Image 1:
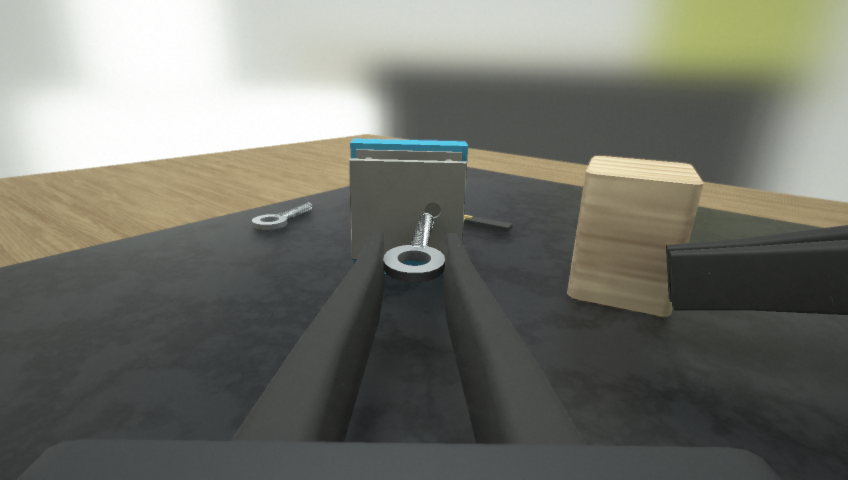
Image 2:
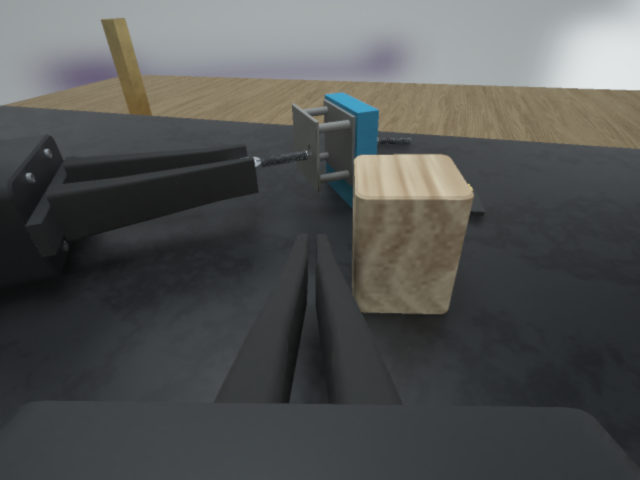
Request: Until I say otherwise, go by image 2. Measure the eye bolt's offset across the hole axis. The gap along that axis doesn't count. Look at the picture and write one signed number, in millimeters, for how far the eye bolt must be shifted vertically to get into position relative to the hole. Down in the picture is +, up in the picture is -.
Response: -2.5 mm
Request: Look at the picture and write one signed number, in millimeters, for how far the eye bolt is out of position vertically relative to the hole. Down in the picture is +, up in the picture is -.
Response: +2.5 mm
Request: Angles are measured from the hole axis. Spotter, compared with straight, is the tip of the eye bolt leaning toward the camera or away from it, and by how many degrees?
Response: Toward the camera, 8.0°
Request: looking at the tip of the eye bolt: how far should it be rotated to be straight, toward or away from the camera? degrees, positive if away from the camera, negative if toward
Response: +8.0°
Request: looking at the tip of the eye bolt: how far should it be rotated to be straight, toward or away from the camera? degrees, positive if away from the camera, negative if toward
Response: +8.0°
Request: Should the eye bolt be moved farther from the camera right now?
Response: No
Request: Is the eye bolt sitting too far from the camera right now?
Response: Yes
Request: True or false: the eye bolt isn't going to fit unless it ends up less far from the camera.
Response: True
